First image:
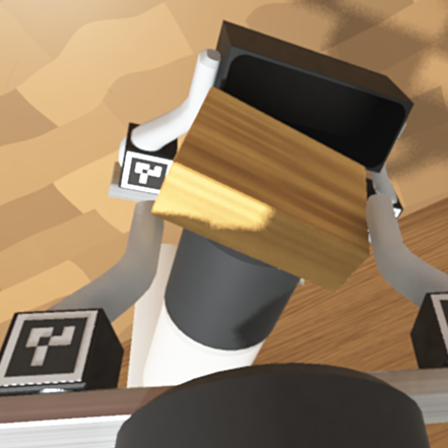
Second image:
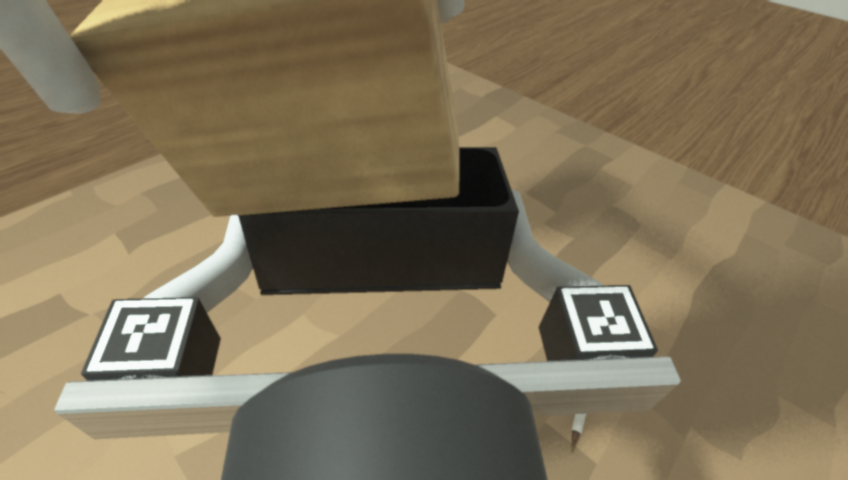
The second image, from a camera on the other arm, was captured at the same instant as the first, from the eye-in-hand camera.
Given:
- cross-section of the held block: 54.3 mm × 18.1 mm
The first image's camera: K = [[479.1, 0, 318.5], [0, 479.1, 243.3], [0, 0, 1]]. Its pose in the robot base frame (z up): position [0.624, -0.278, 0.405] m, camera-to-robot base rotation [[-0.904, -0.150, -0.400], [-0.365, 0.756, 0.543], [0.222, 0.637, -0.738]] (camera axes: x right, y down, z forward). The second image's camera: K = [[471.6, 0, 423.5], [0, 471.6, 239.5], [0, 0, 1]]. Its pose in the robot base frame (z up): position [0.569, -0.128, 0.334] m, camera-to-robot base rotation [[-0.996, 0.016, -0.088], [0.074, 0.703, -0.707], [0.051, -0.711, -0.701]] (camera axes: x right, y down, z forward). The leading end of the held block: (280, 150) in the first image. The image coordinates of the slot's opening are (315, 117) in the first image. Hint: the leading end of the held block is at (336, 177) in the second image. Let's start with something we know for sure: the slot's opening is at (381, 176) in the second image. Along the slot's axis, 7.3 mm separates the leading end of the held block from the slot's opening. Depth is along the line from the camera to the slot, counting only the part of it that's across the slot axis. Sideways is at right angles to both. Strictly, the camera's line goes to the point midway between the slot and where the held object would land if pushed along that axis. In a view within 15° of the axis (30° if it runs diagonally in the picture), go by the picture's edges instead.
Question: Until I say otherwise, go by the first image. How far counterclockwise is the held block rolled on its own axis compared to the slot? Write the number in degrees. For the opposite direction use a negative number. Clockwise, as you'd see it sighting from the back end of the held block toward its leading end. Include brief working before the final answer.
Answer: Across its leading end, its midline runs from (201, 110) to (350, 185)
Matched to the slot, that would run from (198, 120) to (355, 177)
So it's rolled about 8° clockwise
Answer: -8

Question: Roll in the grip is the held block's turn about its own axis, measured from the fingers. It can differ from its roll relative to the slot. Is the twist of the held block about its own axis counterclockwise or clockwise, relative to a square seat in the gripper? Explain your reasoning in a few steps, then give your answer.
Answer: Across its leading end, its midline runs from (201, 110) to (350, 185)
Square in the fingers, that would run from (197, 144) to (363, 155)
So it's rolled about 27° clockwise
Answer: clockwise

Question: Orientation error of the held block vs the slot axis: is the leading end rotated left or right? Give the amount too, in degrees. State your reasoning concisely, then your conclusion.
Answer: Leading end at (280, 150)
30 mm back along its center line: (268, 207)
If it were straight, that would be at (298, 200)
The difference has a component of 29.9 px left
At about 3.64 px/mm, that's 29.9 / 3.64 = 8.2 mm
Its back end leans asin(8.2 / 30) = 16° that way, so its leading end points right
Answer: 16° right

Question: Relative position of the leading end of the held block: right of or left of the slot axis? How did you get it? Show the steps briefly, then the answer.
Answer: Leading end at (280, 150), slot at (315, 117)
Gap along the axis ≈ 7.3 mm
Pushed straight in, it lands at (276, 139)
Its miss has a component of 44.5 px left
Scale that way ≈ 3.03 px/mm
Offset = 44.5 / 3.03 = 14.7 mm
Answer: left

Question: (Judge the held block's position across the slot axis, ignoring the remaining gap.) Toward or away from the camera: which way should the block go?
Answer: Toward the camera

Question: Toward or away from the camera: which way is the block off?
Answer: Away from the camera
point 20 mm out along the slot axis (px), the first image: (330, 145)
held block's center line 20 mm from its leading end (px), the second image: (301, 102)
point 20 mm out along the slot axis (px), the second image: (380, 101)
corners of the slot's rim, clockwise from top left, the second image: (263, 148), (493, 148), (513, 206), (243, 209)
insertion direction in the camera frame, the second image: [-0.05, 0.73, 0.68]
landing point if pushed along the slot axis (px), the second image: (338, 203)
